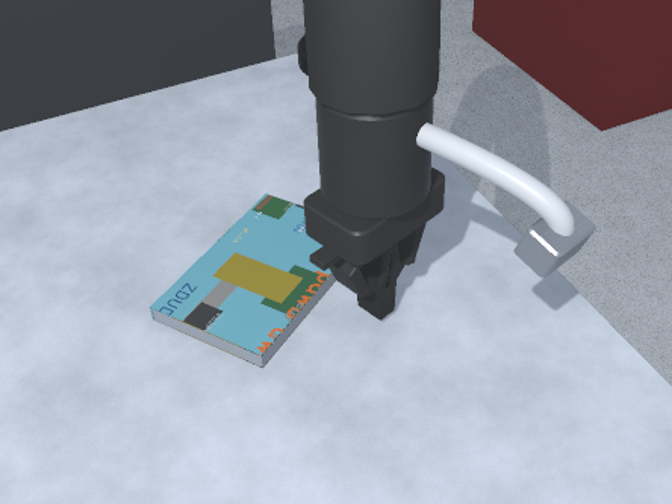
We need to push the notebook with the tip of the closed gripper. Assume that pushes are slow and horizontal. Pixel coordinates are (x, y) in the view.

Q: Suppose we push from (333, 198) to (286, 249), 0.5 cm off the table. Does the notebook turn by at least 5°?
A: No.
